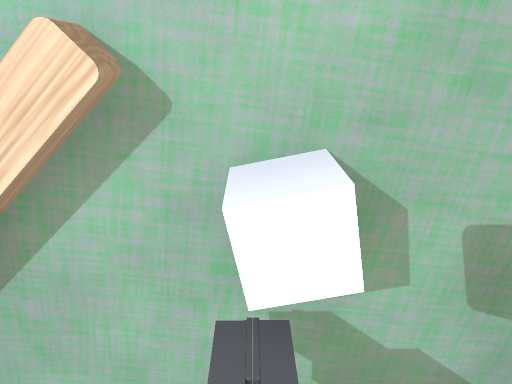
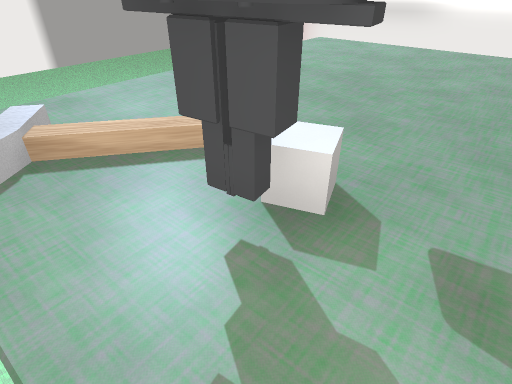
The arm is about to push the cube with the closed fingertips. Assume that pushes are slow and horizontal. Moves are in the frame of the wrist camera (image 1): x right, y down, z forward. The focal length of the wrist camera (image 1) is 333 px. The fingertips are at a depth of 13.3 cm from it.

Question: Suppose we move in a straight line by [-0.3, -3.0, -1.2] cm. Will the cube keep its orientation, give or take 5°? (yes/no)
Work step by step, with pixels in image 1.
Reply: The push goes from [252, 330] to [244, 262].
In image 1, it goes mostly up.
The center of mass is at [290, 223]. Projected to the push's height, it's at [291, 227].
The push's line passes left of the center of mass.
Pushing up, left of the center of mass, turns it clockwise.
Answer: no
